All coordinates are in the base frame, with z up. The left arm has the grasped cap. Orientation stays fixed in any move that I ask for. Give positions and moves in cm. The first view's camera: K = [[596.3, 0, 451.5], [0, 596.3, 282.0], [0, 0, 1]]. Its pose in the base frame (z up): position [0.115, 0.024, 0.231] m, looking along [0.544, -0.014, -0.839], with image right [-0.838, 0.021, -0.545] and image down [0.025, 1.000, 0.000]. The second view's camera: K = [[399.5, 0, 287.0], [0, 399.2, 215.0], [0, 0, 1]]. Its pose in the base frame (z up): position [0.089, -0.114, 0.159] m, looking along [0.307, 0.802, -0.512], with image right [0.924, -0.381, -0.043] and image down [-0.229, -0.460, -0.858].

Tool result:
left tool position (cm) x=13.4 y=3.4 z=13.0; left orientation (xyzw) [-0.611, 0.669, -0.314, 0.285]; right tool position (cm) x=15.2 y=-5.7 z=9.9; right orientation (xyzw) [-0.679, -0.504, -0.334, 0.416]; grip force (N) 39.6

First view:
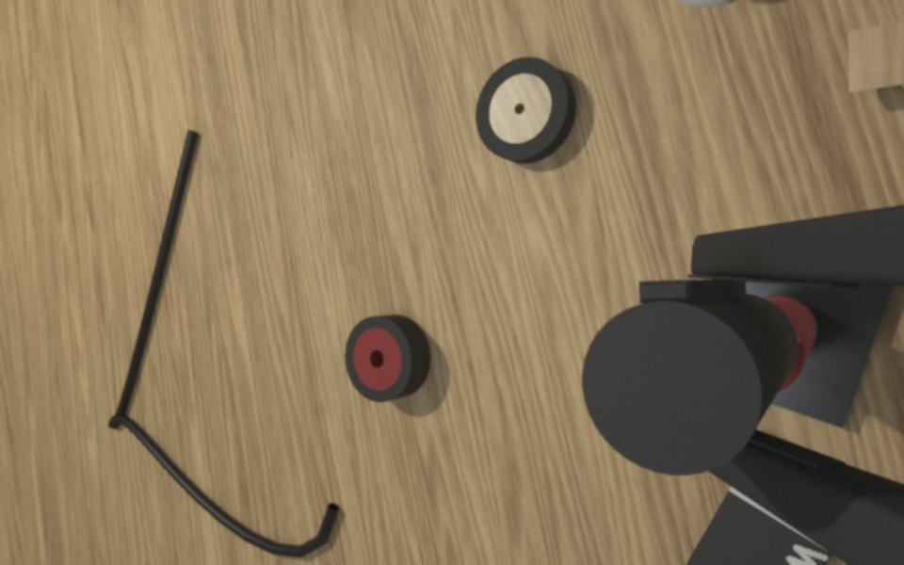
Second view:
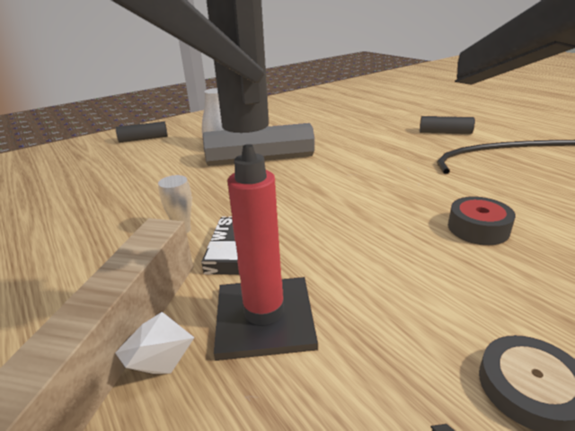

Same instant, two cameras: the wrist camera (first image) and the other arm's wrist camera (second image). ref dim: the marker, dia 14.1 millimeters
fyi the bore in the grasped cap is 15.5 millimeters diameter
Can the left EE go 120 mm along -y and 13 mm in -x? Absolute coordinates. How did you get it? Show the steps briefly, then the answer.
Now at x=13.4 y=3.4 z=13.0
Move by x=-1.3 y=-12.0 z=0.0
x: 13.4 - 1.3 = 12.1
y: 3.4 - 12.0 = -8.6
z: 13.0 + 0.0 = 13.0
Answer: x=12.1 y=-8.6 z=13.0
